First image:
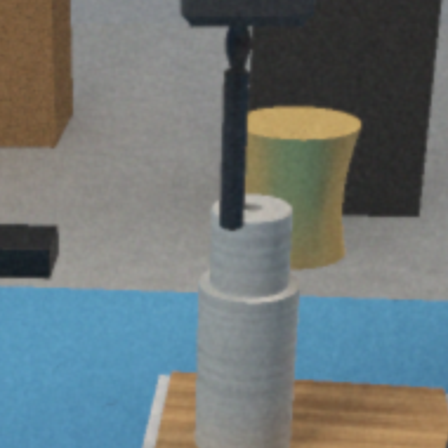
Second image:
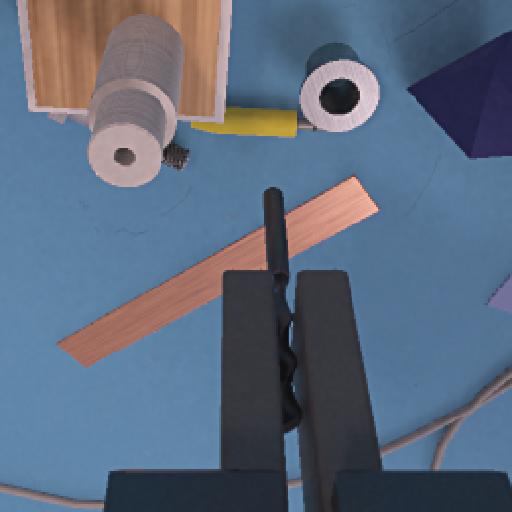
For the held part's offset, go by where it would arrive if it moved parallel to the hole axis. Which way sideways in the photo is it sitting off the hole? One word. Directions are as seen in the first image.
left
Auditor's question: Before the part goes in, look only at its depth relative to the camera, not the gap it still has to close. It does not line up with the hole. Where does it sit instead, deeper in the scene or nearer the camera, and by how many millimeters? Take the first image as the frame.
Nearer the camera, 28 mm
